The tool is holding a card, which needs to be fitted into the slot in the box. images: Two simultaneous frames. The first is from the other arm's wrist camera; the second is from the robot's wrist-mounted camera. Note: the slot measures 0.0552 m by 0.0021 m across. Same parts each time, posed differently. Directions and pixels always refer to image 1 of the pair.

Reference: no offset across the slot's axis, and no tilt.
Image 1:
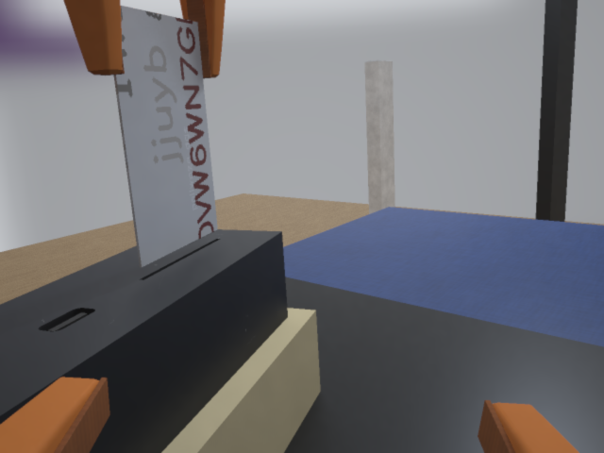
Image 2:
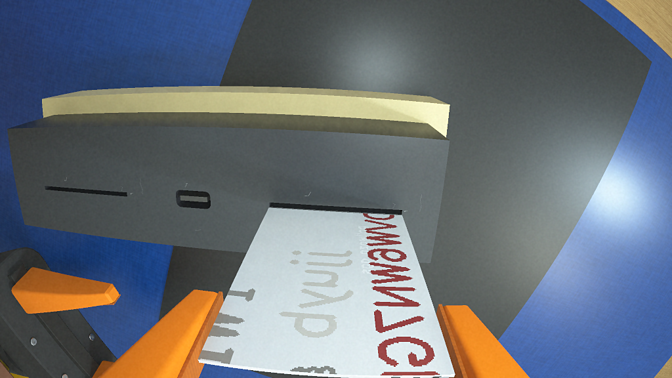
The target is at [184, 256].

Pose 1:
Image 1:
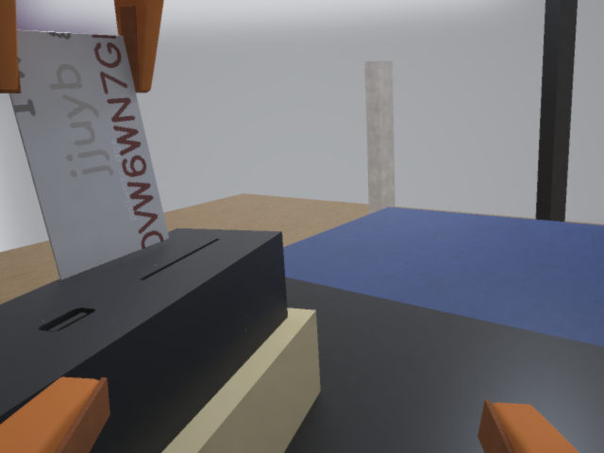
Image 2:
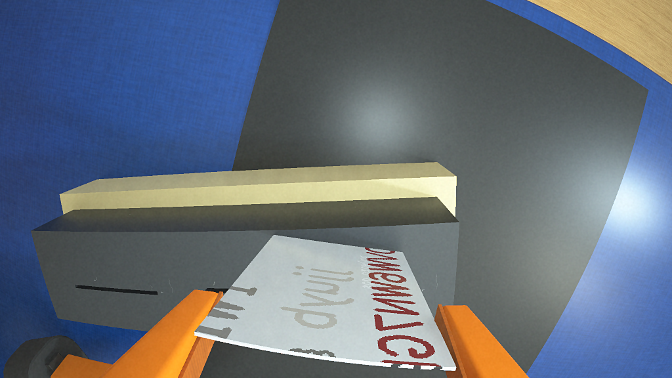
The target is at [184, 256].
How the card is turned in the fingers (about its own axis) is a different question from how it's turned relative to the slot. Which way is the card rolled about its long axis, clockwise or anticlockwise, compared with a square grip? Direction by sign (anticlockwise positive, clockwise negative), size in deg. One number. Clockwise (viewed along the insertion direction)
-4
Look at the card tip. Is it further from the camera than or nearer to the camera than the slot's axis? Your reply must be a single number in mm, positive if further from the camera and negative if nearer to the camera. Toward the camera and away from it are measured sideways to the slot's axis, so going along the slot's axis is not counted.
9
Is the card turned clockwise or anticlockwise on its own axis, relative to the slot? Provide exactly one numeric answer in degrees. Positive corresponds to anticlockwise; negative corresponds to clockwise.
-10

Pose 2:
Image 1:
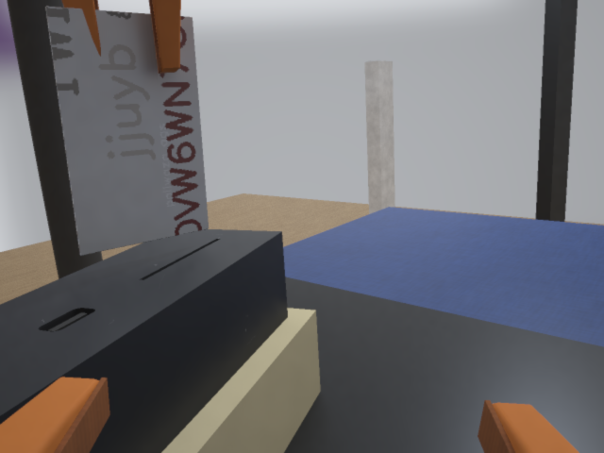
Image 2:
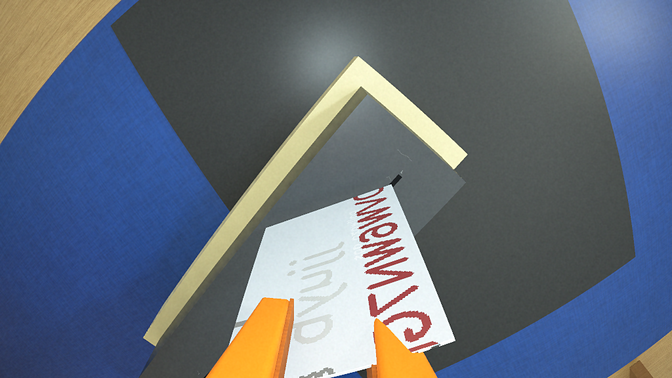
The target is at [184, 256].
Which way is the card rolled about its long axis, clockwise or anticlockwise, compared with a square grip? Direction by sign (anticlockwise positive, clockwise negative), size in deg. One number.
24
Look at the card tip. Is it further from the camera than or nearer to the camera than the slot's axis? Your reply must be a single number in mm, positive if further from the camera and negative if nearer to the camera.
9
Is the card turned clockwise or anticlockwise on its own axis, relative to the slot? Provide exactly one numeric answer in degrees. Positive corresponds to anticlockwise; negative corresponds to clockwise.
-30

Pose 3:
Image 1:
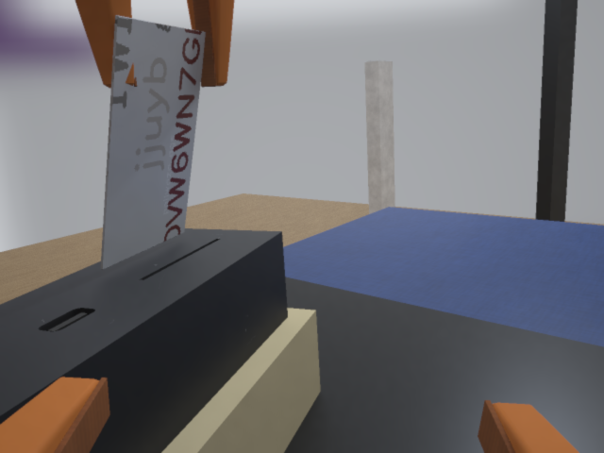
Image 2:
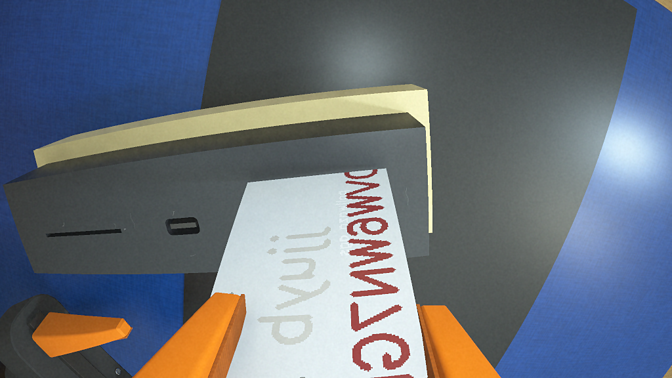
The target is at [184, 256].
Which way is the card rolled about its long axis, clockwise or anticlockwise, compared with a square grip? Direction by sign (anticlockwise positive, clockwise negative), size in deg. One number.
9
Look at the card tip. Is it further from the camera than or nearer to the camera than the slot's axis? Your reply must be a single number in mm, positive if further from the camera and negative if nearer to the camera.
10
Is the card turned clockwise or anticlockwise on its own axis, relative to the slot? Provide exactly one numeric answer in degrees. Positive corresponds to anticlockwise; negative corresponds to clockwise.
0
